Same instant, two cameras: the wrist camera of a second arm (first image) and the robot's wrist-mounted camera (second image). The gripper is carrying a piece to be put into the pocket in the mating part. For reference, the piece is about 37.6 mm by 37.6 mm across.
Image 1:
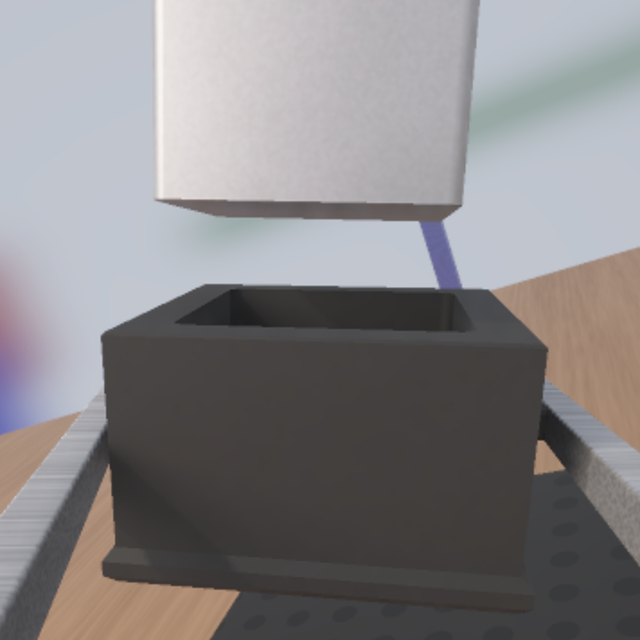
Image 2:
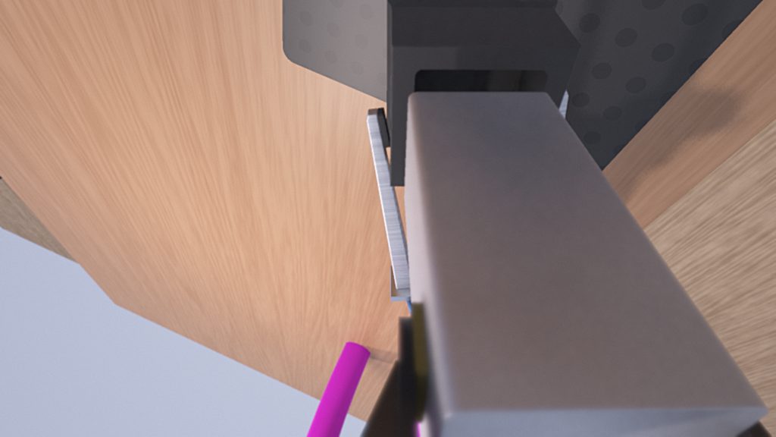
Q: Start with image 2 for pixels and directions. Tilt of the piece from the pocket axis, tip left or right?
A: Left

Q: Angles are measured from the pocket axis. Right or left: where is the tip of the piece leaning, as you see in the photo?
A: left

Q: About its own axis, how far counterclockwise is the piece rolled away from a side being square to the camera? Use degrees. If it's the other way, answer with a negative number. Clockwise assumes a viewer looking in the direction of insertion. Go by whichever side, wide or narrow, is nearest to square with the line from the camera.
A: -22

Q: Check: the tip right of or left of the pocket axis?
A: Left

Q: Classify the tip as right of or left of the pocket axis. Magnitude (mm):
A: Left, 2.4 mm
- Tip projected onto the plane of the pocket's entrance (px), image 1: x=314, y=306
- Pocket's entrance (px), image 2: x=472, y=127
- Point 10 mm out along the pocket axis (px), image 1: x=333, y=236
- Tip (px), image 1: x=316, y=212
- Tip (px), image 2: x=469, y=152

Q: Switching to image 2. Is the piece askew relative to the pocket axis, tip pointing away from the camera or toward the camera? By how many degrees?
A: Away, 4°
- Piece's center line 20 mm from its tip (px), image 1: x=323, y=60
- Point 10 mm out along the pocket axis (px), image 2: x=476, y=146
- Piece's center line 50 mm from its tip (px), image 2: x=509, y=287
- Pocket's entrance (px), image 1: x=331, y=306
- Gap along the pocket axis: 13.4 mm
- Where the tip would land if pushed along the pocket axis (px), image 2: x=464, y=127
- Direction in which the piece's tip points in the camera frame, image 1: [-0.03, 0.97, 0.23]
